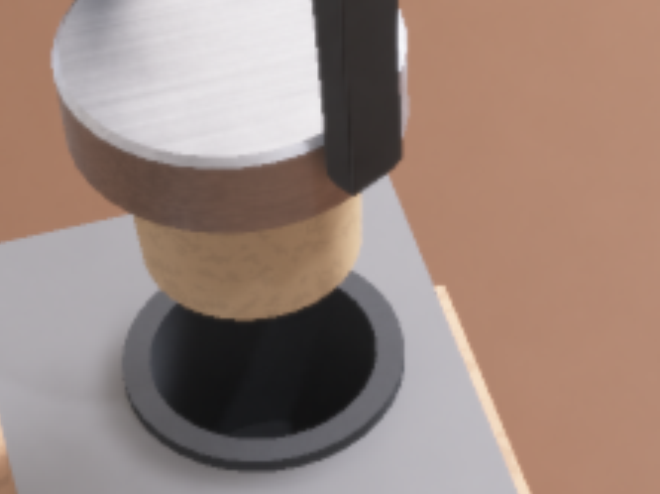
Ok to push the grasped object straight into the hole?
Yes. It's lined up and straight, so slide it straight in.

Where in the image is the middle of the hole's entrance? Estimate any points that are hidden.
(263, 352)

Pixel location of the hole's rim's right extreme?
(376, 339)

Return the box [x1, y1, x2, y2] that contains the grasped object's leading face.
[142, 162, 360, 319]

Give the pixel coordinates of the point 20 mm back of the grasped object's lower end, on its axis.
(238, 127)

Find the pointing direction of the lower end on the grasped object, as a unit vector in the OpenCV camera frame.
[0.01, 0.62, 0.78]

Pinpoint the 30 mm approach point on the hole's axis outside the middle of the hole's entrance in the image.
(245, 198)

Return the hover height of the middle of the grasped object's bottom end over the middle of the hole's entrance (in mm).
22

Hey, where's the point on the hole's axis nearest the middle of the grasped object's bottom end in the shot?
(250, 239)

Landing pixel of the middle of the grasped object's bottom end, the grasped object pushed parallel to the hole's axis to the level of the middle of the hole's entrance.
(264, 351)
